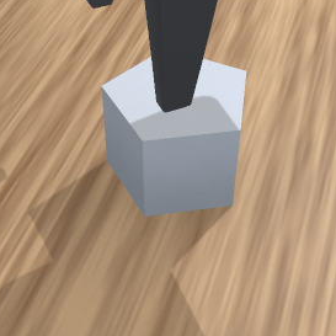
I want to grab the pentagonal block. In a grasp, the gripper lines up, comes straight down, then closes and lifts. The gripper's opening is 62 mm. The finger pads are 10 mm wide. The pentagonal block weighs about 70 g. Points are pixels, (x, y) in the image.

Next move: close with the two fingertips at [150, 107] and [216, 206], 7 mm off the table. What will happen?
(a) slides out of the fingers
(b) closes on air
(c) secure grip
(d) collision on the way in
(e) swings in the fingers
c
